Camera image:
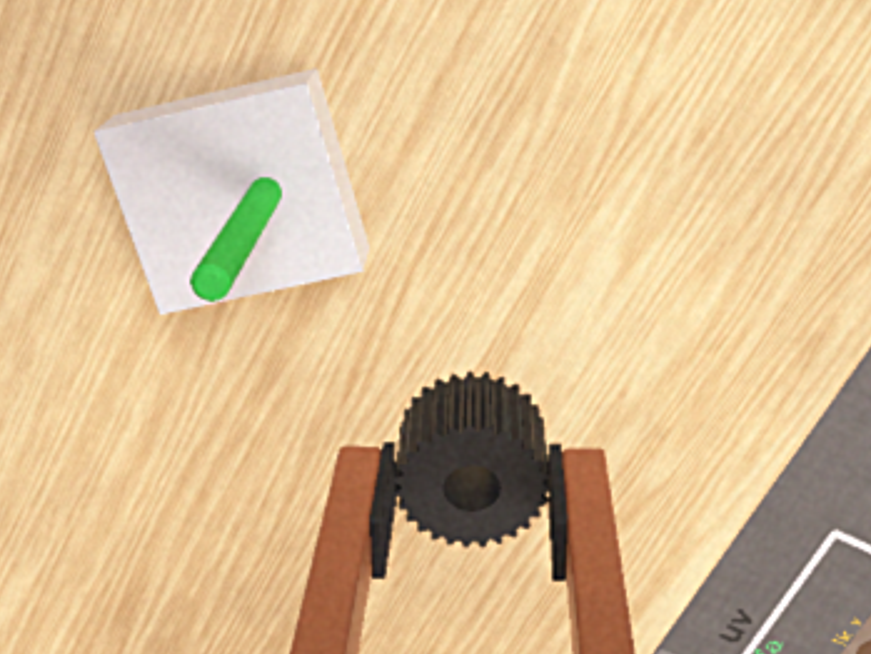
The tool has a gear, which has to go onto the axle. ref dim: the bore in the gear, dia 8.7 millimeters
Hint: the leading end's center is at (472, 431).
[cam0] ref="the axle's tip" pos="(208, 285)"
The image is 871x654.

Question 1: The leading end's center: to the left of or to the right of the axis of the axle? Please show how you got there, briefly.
Leading end at (472, 431), axle at (208, 285)
Gap along the axis ≈ 39.0 mm
Pushed straight on, it lands at (477, 319)
Its miss has a component of 266.7 px to the right
Scale that way ≈ 5.14 px/mm
Offset = 266.7 / 5.14 = 51.9 mm
Answer: Right
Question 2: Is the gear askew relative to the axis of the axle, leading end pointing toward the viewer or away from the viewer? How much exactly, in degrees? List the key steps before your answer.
If it were straight, the gear would be seen about 33° from end-on
It's seen about 39° from end-on
Its rear end leans 39 - 33 = 6° away from the viewer, so its leading end points toward the viewer
Answer: 6° toward
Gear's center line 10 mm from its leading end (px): (472, 473)
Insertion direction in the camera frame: [0.01, -0.30, 0.95]
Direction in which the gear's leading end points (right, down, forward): [-0.01, -0.40, 0.92]
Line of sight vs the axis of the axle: 29°
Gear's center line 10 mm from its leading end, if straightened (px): (470, 468)
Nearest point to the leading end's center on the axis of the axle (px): (144, 391)
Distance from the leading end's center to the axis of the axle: 52.9 mm
